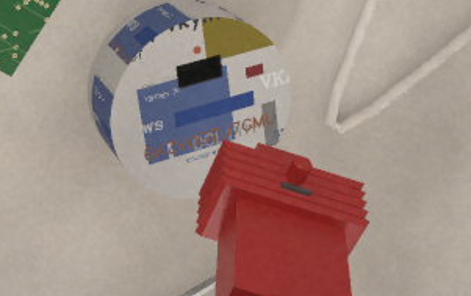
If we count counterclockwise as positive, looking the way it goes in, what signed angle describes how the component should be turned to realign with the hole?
25°
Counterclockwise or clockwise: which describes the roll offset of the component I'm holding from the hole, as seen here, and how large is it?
Clockwise, 25°.
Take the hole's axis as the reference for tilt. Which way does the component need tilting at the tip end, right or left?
Left
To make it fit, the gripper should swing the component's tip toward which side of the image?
Left
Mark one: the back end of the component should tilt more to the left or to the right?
right
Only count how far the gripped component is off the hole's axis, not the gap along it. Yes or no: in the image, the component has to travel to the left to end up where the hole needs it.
No
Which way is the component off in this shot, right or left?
It's off to the left.
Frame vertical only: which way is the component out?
Toward the top
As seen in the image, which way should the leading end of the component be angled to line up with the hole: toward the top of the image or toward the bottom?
bottom
